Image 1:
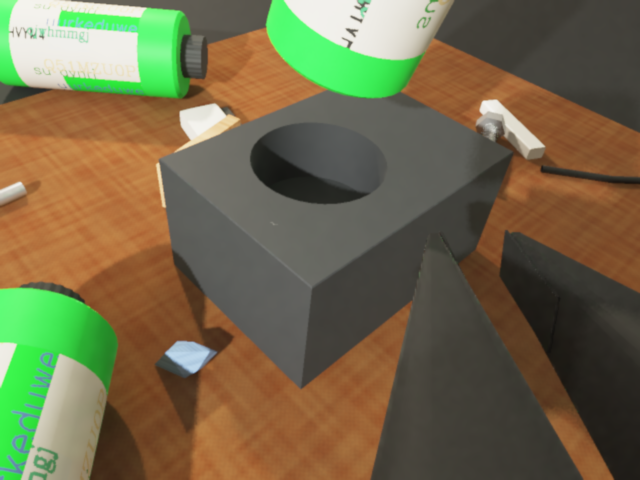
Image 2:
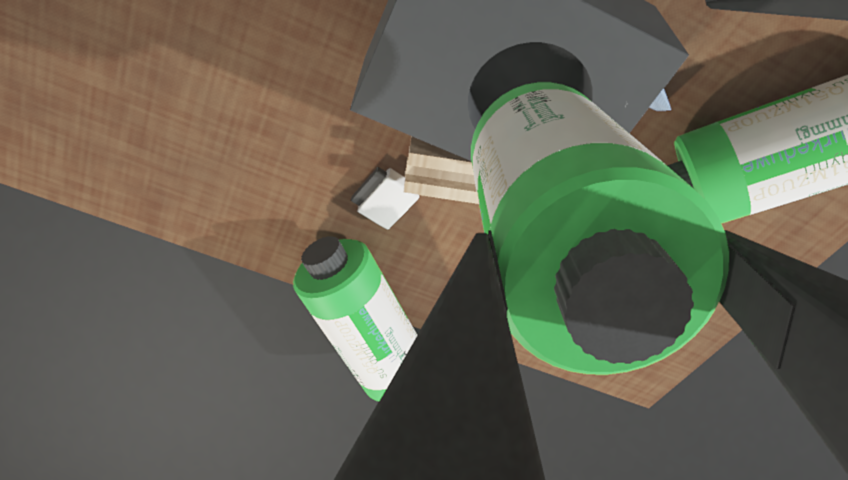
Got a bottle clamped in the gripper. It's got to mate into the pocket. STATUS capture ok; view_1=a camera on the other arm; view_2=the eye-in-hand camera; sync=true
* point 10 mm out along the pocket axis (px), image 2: (531, 113)

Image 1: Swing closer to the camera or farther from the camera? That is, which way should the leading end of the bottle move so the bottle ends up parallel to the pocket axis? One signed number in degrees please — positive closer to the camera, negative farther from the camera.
6
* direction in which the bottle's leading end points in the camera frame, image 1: [-0.33, 0.59, 0.74]
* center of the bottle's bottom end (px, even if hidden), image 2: (538, 150)
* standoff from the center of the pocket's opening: 43.9 mm
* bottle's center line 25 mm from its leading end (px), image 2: (549, 170)
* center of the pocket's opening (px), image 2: (529, 102)

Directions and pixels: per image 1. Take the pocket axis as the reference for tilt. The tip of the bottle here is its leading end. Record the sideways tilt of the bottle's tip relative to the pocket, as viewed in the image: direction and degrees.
Left, 15°
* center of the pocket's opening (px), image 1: (319, 159)
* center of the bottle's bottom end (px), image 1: (339, 51)
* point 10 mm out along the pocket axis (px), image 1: (321, 137)
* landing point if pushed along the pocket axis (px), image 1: (326, 160)
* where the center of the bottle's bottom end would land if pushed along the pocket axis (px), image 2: (528, 95)

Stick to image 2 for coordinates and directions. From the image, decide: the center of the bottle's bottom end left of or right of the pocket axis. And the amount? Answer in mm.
0.0 mm
